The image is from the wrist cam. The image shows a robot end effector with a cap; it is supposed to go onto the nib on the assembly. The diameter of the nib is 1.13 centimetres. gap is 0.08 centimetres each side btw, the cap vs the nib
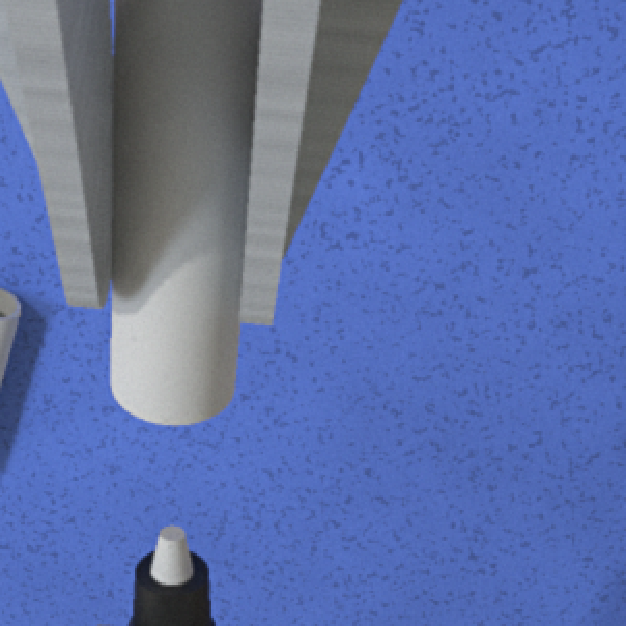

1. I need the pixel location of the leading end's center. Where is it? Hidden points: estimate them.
(173, 385)
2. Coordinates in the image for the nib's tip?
(172, 533)
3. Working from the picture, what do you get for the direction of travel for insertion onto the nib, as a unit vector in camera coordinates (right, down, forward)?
[-0.01, 0.84, 0.54]
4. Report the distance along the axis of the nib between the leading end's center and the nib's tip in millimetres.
22.9 mm
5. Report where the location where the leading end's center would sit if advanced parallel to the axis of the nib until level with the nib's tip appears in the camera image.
(172, 533)
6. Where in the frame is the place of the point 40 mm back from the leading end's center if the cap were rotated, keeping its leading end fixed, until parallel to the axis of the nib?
(174, 65)
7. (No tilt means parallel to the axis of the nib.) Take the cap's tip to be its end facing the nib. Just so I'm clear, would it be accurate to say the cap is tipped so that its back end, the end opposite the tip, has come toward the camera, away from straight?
Yes
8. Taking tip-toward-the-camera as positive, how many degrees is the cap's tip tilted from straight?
-9 degrees
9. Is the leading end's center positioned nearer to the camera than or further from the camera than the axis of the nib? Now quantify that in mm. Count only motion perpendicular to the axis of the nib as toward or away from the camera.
0.0 mm
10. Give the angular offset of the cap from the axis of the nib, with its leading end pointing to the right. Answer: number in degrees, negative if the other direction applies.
-2
